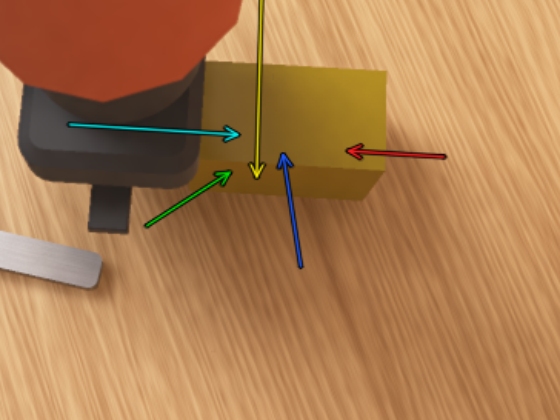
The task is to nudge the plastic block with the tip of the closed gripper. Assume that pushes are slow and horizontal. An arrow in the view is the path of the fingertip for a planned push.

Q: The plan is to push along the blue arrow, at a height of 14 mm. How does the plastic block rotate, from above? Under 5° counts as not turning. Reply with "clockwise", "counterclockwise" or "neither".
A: neither
